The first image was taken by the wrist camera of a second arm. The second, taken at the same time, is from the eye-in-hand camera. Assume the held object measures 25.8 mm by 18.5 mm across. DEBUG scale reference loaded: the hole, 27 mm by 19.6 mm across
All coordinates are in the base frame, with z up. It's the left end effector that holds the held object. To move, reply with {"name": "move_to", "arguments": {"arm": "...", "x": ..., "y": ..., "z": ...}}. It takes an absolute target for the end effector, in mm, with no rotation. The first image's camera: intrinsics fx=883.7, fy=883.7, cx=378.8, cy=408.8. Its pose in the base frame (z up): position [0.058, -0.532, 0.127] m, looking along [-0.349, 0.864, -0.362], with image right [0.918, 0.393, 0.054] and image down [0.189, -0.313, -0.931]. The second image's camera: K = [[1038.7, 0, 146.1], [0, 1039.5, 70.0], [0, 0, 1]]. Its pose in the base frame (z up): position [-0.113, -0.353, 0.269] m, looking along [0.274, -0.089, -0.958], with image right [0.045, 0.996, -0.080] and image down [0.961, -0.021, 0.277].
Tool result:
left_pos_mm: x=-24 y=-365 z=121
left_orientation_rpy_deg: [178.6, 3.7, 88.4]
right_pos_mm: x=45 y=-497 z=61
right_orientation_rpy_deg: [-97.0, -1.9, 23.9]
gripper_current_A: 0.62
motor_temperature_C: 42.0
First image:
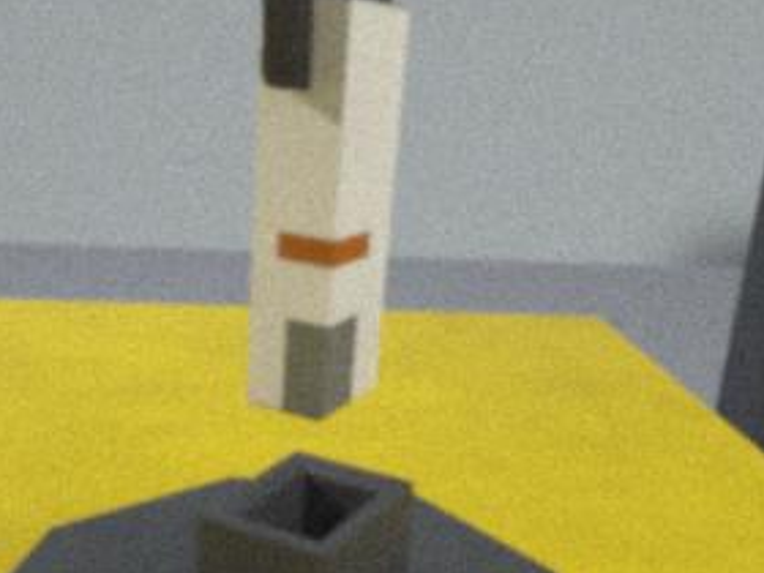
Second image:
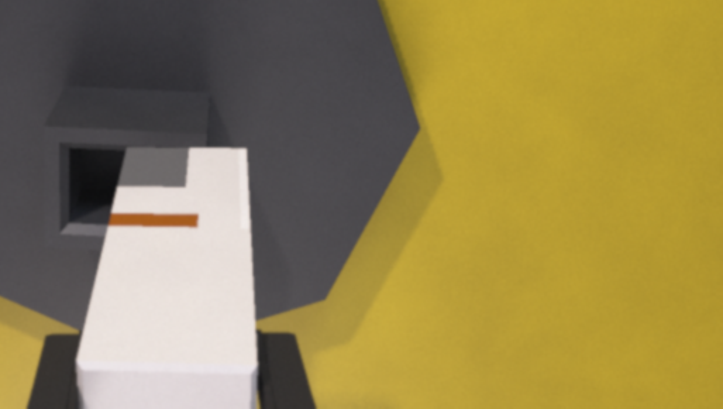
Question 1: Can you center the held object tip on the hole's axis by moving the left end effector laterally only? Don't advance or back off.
{"name": "move_to", "arguments": {"arm": "left", "x": -16, "y": -381, "z": 121}}
